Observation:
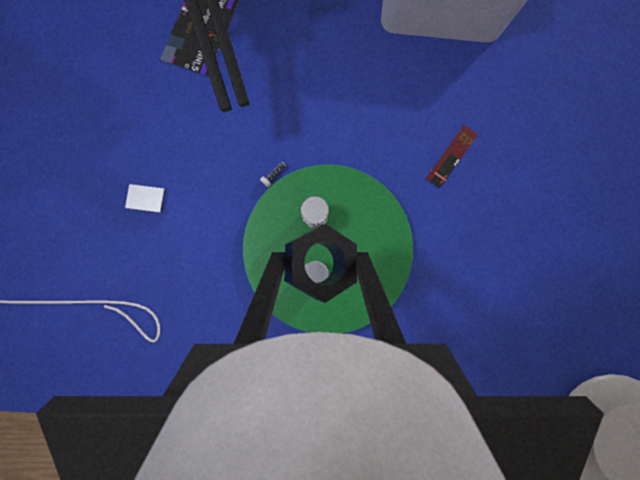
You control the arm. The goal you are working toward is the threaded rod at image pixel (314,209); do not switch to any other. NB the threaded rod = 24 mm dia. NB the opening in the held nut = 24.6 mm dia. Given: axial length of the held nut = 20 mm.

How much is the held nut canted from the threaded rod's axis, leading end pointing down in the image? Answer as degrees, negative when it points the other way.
0
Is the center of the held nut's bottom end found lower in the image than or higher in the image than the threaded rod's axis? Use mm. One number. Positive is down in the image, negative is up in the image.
44.9
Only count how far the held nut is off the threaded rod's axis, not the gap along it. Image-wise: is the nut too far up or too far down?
Too far down
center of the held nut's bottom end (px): (314, 263)
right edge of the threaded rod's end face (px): (327, 209)
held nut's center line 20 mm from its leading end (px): (325, 263)
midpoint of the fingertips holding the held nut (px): (319, 258)
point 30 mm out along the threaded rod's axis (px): (313, 202)
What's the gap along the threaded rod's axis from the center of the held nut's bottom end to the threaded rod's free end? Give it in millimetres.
Can't tell exactly when looking along the axis: probably 48 to 75 mm. A look from the side would settle it.
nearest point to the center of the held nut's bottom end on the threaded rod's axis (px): (312, 192)
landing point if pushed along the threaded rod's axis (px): (316, 263)
